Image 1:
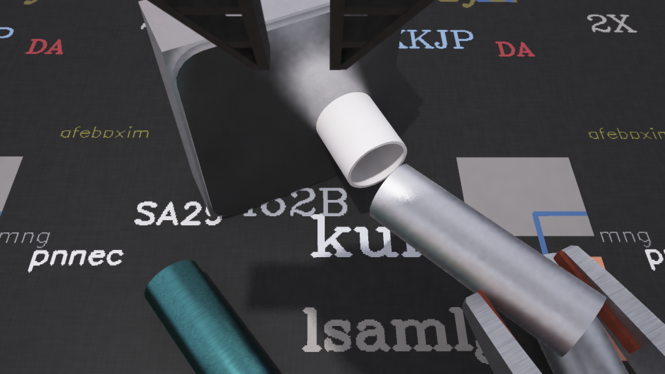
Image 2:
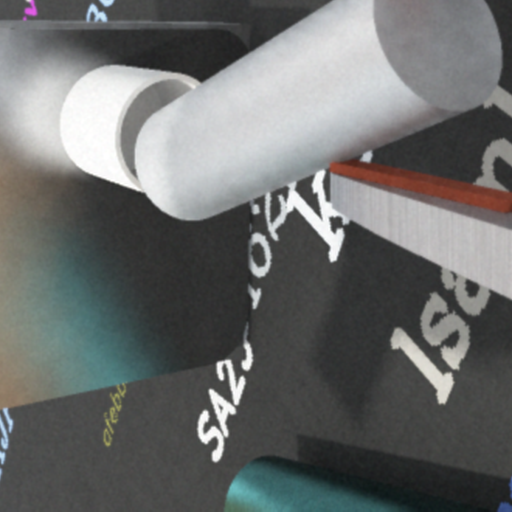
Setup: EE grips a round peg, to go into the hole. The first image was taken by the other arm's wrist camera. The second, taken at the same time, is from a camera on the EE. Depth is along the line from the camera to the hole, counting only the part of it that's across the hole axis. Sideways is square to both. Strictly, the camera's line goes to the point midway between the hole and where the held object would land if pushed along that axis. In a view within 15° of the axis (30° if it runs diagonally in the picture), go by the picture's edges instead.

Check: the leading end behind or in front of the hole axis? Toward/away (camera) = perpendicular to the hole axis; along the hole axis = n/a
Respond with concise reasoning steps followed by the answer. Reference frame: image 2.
Image 2: leading end at [188, 161], hole at [169, 134]
Image 1: leading end at [389, 190], hole at [377, 165]
Let g be the gap along the axis, d the offset away from image 2's camera, and s the offset downward in image 2
s ≈ 4.7 mm
In image 2 it looks 5.2 mm out along the axis: 0.5 g + 0.86 d - 0.02 s = 5.2
In image 1 it looks 11.0 mm out along the axis: 0.87 g + 0.37 d - 0.31 s = 11.0
Solving: g = 15.5 mm, d = -2.9 mm
So: In front
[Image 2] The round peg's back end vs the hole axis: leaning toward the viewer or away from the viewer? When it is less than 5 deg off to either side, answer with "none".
Toward
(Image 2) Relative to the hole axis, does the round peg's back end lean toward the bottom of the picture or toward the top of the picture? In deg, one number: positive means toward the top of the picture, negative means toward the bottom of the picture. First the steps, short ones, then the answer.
Leading end at [188, 161]
50 mm back along its center line: [318, 93]
If it were straight, that would be at [333, 201]
The difference has a component of 100.7 px toward the top of the picture
At about 5.78 px/mm, that's 100.7 / 5.78 = 17.4 mm
Its back end leans asin(17.4 / 50) = 20° that way, so its leading end points toward the bottom of the picture
So: +20
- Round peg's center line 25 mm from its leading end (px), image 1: [441, 227]
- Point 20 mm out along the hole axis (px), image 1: [402, 201]
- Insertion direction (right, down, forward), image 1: [-0.44, -0.74, 0.50]
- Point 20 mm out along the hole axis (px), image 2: [215, 145]
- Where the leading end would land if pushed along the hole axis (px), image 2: [153, 151]
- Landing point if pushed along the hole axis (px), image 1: [370, 162]
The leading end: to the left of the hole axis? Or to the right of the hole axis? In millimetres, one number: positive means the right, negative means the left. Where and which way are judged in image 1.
-1.7
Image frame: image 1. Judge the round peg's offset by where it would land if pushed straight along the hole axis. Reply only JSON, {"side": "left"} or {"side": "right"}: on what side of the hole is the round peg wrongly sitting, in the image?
{"side": "left"}
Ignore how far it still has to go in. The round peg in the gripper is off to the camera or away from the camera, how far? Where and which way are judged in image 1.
To the camera, 5.2 mm.
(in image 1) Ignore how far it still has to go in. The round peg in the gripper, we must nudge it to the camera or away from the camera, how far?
Away from the camera, 5.2 mm.
